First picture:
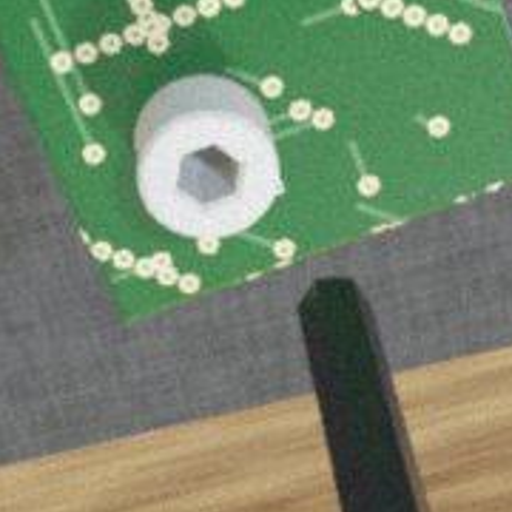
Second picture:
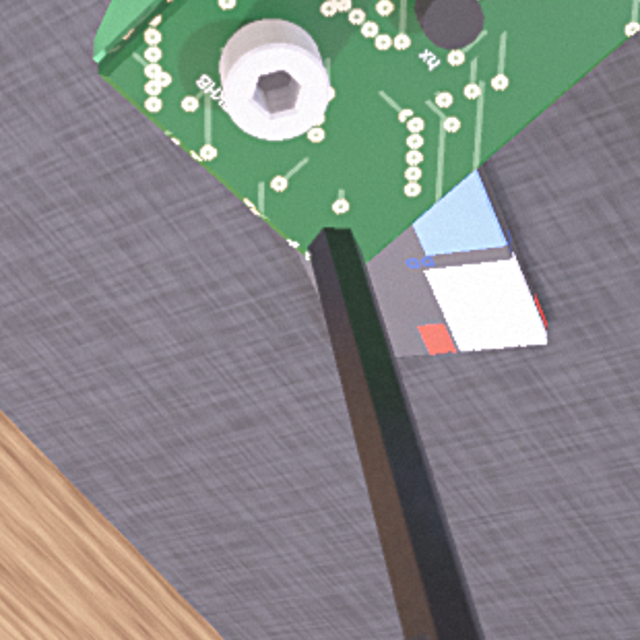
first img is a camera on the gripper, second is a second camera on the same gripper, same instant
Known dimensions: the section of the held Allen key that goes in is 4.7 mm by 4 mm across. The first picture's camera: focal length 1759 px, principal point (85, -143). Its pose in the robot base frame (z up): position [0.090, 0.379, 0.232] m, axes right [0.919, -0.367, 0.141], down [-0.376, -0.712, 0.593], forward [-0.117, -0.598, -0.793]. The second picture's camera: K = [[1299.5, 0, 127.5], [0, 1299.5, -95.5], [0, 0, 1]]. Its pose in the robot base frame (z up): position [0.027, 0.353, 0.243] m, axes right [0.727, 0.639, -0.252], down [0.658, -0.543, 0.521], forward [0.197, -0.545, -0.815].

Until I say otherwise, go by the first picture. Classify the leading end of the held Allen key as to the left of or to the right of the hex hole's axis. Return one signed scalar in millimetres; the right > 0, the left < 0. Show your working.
Tip at (332, 303), hex hole at (208, 177)
Gap along the axis ≈ 18.0 mm
Pushed straight in, it lands at (299, 171)
Its miss has a component of 90.1 px to the right
Scale that way ≈ 13.76 px/mm
Offset = 90.1 / 13.76 = 6.5 mm
=> +6.5
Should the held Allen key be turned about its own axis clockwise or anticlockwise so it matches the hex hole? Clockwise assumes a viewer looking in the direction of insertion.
anticlockwise
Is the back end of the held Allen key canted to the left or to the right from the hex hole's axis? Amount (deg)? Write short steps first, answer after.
Tip at (332, 303)
10 mm back along its center line: (356, 396)
If it were straight, that would be at (356, 396)
The difference has a component of 0.0 px to the left
At about 17.45 px/mm, that's 0.0 / 17.45 = 0.0 mm
Its back end leans asin(0.0 / 10) = 0° that way
=> 0°
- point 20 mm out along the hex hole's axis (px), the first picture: (230, 327)
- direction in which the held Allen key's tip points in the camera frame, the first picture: [0.00, -0.29, 0.96]
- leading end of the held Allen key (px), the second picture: (333, 246)
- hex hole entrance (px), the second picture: (277, 93)
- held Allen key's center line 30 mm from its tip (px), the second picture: (406, 503)
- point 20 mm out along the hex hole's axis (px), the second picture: (304, 197)
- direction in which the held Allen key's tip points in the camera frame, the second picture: [0.00, -0.29, 0.96]
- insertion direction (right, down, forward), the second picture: [0.00, -0.29, 0.96]
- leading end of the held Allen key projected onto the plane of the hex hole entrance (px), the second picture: (305, 148)
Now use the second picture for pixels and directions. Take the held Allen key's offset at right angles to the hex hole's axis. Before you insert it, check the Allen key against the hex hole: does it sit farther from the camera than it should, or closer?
Farther
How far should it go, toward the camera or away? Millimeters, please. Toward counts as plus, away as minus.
+6.5 mm
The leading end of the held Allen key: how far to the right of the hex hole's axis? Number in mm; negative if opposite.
+1.3
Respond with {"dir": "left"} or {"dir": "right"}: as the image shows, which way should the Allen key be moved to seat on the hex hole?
{"dir": "left"}
